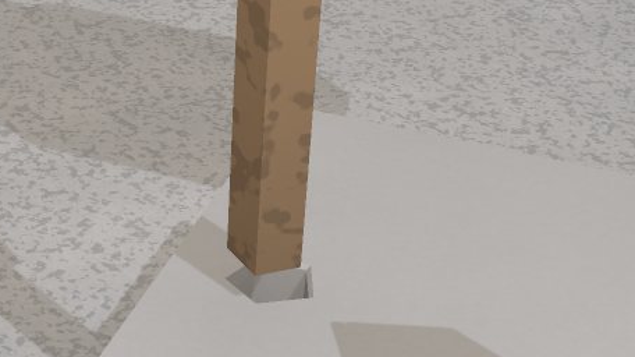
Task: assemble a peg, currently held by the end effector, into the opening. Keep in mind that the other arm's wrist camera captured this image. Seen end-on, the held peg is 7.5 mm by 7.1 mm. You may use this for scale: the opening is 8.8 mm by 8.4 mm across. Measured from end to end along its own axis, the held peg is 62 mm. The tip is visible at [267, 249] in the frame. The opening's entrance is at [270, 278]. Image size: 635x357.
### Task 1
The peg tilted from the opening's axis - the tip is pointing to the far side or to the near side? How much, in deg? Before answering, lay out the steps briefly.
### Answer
Tip at [267, 249]
20 mm back along its center line: [277, 87]
If it were straight, that would be at [283, 64]
The difference has a component of 19.2 px to the near side
At about 4.43 px/mm, that's 19.2 / 4.43 = 4.3 mm
Its rear end leans asin(4.3 / 20) = 12° that way, so its tip points to the far side
Final answer: Far side, 12°

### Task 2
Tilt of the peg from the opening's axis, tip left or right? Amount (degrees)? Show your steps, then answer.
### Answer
Tip at [267, 249]
20 mm back along its center line: [277, 87]
If it were straight, that would be at [283, 64]
The difference has a component of 4.3 px left
At about 10.87 px/mm, that's 4.3 / 10.87 = 0.4 mm
Its rear end leans asin(0.4 / 20) = 1° that way, so its tip points right
Final answer: Right, 1°

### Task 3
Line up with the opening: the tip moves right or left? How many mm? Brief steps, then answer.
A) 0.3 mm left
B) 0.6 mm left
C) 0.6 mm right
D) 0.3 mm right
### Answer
Tip at [267, 249], opening at [270, 278]
Gap along the axis ≈ 5.0 mm
Pushed straight in, it lands at [263, 293]
Its miss has a component of 6.2 px left
Scale that way ≈ 10.0 px/mm
Offset = 6.2 / 10.0 = 0.6 mm
Final answer: C

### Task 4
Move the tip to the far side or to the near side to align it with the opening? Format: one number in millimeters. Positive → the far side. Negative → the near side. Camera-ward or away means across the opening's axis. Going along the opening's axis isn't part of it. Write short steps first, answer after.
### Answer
Tip at [267, 249], opening at [270, 278]
Gap along the axis ≈ 5.0 mm
Pushed straight in, it lands at [263, 293]
Its miss has a component of 16.0 px to the near side
Scale that way ≈ 5.31 px/mm
Offset = 16.0 / 5.31 = 3.0 mm
Final answer: 3.0

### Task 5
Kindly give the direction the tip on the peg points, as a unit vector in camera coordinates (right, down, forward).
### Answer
[0.01, 0.83, 0.56]

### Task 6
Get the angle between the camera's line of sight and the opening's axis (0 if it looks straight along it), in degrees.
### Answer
59°

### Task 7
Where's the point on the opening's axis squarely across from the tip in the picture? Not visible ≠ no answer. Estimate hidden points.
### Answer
[274, 234]

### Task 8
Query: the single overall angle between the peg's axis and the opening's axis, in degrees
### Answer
13°
